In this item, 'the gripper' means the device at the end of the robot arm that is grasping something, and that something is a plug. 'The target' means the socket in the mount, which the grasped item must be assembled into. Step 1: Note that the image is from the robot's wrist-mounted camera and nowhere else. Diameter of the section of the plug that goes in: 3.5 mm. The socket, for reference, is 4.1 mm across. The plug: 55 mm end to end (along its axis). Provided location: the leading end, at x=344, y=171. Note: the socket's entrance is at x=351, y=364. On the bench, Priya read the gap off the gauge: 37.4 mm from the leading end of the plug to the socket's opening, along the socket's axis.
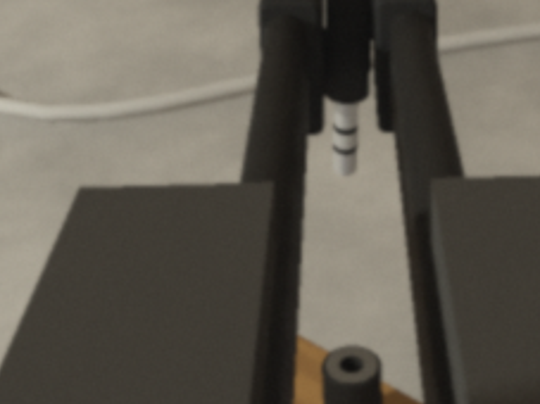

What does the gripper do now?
Swing the plug's rear end 3 degrees to the left and 3 degrees further from the camera, pivoting on its leading end. Then slide it straight in.

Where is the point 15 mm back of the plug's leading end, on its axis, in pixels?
x=346, y=85

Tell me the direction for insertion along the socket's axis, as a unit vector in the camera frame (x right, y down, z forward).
[0.04, 0.88, 0.47]

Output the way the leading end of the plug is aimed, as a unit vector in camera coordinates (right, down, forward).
[-0.01, 0.85, 0.52]

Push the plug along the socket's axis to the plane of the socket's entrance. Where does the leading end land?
x=350, y=363

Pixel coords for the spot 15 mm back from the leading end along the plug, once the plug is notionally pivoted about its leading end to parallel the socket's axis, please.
x=341, y=82
